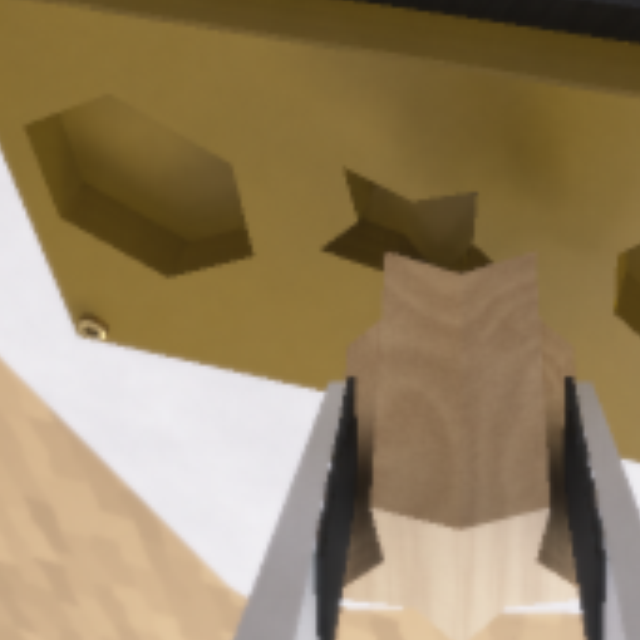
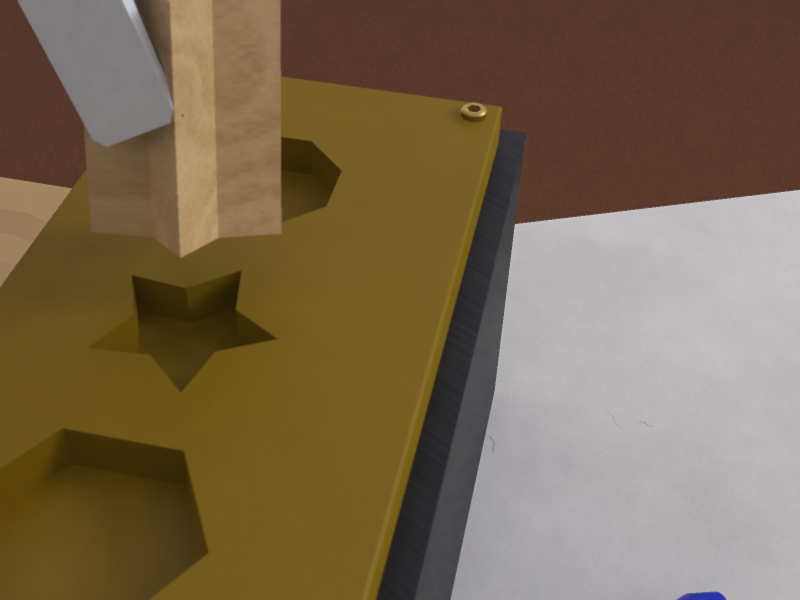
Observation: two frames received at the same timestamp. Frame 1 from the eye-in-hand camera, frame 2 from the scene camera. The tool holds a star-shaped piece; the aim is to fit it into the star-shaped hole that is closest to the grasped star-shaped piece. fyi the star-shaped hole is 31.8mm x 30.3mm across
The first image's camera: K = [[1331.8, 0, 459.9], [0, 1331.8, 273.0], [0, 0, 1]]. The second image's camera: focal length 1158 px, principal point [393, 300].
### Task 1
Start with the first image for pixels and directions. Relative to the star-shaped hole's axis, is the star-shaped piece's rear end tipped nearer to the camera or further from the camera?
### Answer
nearer
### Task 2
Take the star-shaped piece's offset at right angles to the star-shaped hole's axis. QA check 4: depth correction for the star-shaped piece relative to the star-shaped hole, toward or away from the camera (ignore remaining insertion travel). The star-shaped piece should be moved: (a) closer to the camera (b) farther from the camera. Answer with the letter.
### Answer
b
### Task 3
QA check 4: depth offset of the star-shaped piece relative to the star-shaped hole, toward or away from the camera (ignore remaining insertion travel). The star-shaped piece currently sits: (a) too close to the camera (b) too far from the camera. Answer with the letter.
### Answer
a
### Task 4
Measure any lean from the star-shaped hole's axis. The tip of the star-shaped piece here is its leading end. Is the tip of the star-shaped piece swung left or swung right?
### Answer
It's swung left.
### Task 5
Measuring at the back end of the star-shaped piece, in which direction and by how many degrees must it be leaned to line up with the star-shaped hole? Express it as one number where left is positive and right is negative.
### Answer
+15°
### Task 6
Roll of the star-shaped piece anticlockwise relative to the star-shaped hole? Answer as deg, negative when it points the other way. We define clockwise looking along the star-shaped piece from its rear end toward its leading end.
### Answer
-2
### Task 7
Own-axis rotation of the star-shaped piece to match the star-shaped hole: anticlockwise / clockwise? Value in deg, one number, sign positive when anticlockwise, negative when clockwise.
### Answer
2
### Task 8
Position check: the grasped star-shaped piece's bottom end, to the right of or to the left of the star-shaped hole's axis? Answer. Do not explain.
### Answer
right
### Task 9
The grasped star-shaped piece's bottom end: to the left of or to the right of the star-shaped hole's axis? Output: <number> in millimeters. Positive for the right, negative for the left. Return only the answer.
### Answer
9.8
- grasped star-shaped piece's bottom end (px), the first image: [460, 321]
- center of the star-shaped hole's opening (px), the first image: [416, 245]
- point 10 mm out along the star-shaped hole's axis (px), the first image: [393, 296]
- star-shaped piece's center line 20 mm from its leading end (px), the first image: [460, 437]
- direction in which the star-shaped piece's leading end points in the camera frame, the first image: [0.00, -0.71, 0.71]
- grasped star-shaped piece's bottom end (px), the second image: [189, 222]
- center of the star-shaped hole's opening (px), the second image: [184, 323]
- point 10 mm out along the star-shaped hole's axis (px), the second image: [178, 278]
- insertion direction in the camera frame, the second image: [-0.03, 0.75, 0.66]
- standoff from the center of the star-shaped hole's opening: 13.3 mm
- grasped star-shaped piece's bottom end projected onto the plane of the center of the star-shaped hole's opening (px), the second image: [196, 281]
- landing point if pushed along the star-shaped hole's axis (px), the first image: [487, 251]
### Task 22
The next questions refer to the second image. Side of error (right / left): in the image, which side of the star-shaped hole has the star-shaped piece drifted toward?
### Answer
Right
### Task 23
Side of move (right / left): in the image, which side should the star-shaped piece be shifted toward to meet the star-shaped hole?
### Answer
Left
